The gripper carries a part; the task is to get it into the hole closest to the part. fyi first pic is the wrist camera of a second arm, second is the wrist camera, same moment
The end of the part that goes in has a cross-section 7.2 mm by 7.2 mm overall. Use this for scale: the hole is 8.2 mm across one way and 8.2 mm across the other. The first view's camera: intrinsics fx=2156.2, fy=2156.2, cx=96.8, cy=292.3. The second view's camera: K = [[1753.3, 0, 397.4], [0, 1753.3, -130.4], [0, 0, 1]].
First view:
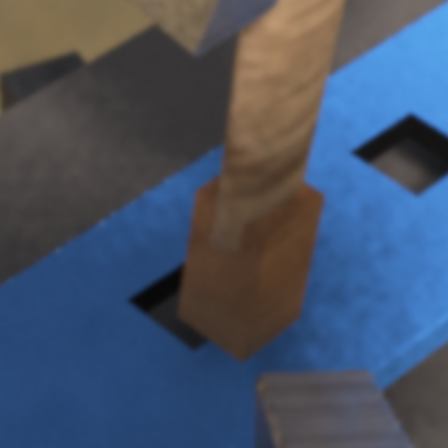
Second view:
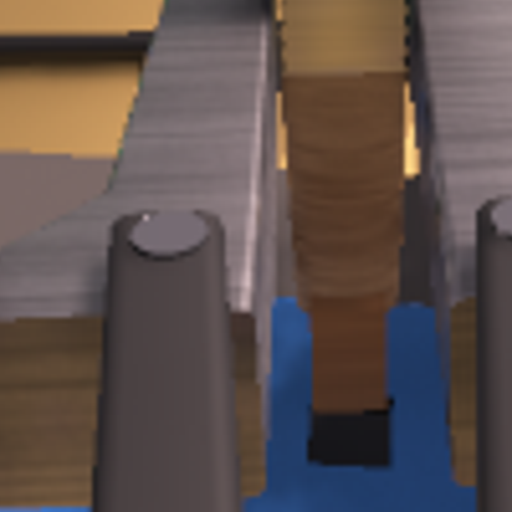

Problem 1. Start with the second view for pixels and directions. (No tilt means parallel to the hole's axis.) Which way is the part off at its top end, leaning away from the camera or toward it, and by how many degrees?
Away from the camera, 5°
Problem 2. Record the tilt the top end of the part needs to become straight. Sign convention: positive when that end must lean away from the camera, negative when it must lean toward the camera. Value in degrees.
-5°
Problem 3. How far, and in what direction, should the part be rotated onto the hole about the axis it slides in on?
5 degrees clockwise
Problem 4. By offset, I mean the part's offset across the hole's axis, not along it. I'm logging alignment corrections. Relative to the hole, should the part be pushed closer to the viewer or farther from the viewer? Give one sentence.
It should be pushed closer to the viewer.
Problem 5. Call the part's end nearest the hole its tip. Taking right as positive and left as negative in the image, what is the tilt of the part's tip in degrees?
3°
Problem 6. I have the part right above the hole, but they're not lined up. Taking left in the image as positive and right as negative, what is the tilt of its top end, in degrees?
3°
